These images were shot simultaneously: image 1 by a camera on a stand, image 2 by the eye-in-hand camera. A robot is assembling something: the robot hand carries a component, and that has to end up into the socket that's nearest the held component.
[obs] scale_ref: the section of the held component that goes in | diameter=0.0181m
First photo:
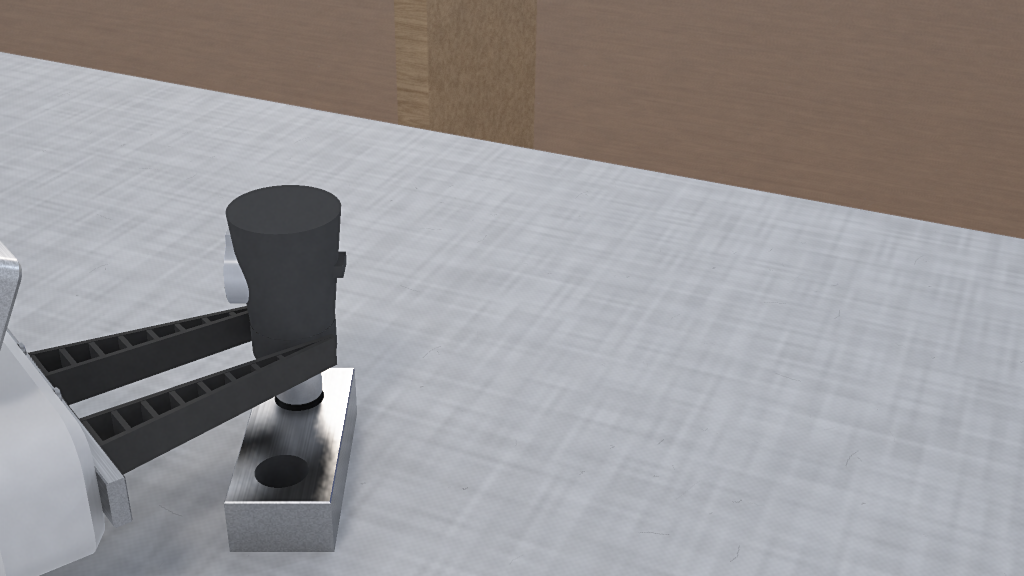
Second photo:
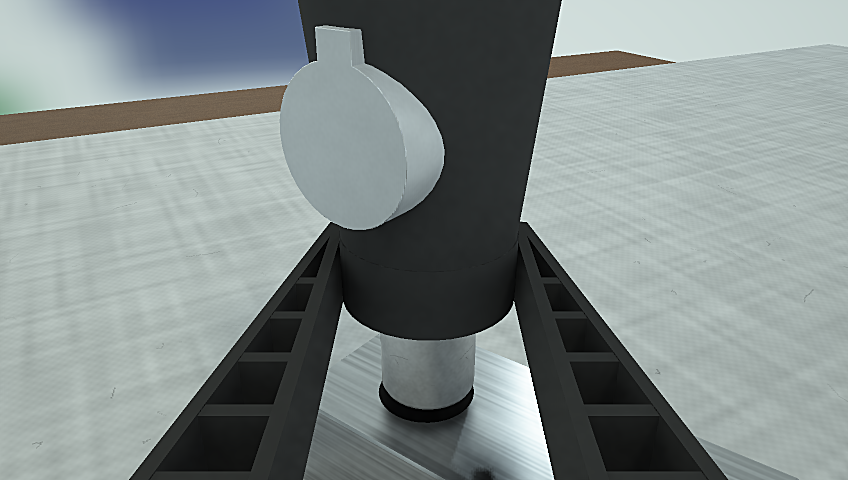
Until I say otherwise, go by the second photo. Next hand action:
It's lined up and straight, so push it straight in.
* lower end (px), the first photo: (298, 391)
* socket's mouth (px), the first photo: (299, 396)
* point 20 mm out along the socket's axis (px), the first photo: (295, 352)
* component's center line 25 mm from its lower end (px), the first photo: (294, 336)
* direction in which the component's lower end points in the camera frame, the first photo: [-0.02, 0.87, 0.49]
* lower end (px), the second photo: (428, 380)
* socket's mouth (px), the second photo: (426, 389)
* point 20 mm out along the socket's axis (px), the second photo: (426, 304)
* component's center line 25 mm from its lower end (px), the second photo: (428, 268)
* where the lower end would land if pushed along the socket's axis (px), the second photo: (428, 390)
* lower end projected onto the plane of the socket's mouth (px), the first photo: (299, 397)
